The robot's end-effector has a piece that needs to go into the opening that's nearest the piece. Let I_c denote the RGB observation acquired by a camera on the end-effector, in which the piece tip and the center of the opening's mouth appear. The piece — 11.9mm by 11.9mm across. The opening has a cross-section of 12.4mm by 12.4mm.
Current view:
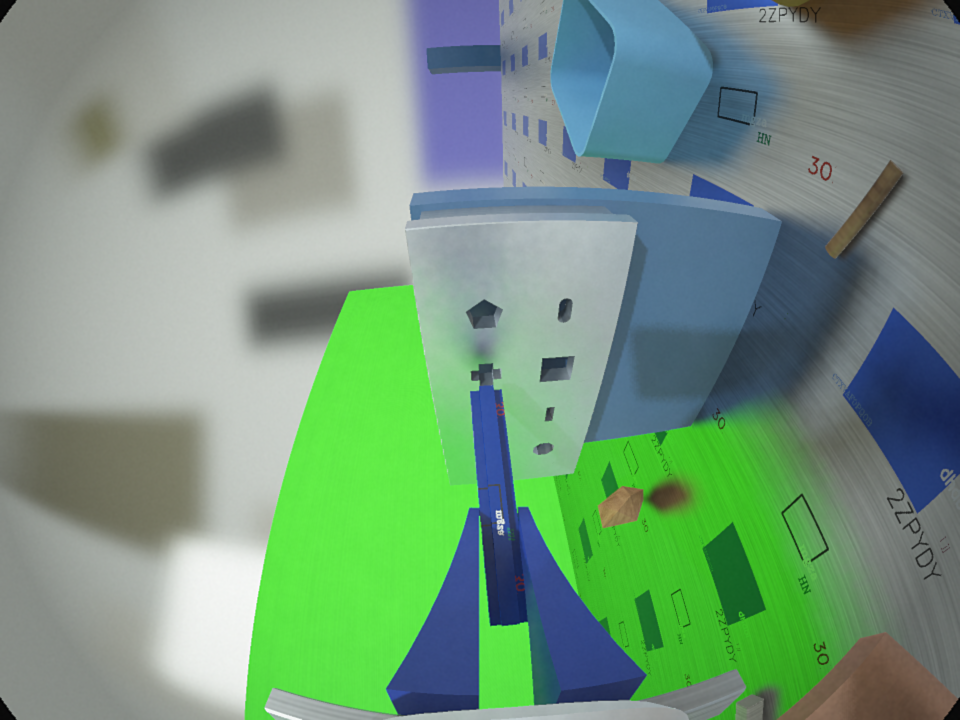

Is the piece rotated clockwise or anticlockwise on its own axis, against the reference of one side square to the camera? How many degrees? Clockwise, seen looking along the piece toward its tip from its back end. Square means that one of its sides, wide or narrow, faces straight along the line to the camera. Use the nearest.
5° clockwise

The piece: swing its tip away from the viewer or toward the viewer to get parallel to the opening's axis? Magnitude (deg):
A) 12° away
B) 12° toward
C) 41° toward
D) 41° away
A

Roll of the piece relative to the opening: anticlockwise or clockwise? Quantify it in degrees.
2° clockwise

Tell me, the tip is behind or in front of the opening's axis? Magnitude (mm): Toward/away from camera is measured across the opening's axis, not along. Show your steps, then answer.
Tip at x=485, y=393, opening at x=486, y=374
Gap along the axis ≈ 11.0 mm
Pushed straight in, it lands at x=483, y=373
Its miss has a component of 1.6 px toward the viewer
Scale that way ≈ 1.77 px/mm
Offset = 1.6 / 1.77 = 0.9 mm
Answer: 0.9 mm in front
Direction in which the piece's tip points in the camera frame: [-0.08, -0.81, 0.58]
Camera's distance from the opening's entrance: 14.7 cm
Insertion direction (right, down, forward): [-0.07, -0.67, 0.74]
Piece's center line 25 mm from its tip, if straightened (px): x=492, y=448
